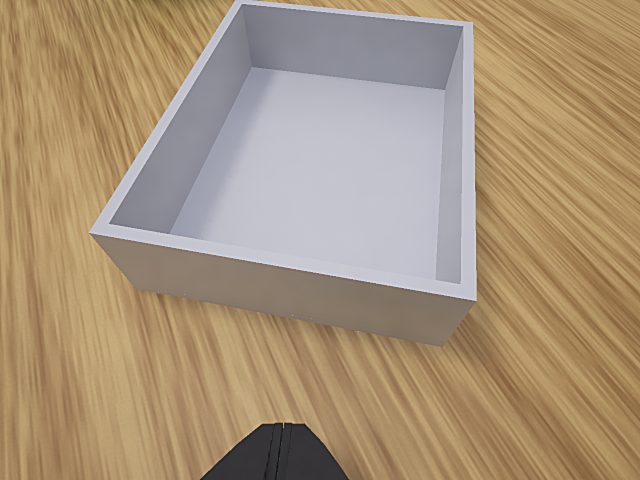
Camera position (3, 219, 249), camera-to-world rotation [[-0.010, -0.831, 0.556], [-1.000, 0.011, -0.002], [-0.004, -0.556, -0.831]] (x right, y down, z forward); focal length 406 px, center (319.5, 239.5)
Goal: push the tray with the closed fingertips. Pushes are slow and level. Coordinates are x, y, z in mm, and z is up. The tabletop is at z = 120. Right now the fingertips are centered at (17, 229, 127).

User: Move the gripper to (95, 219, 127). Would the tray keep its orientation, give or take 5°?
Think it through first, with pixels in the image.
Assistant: The push goes from (284, 446) to (317, 215).
In the image, it goes mostly up.
The center of mass is at (321, 153). Projected to the push's height, it's at (321, 160).
The push's line passes through the center of mass.
Pushing up, through the center of mass, slides it with almost no turn.
Answer: Yes.
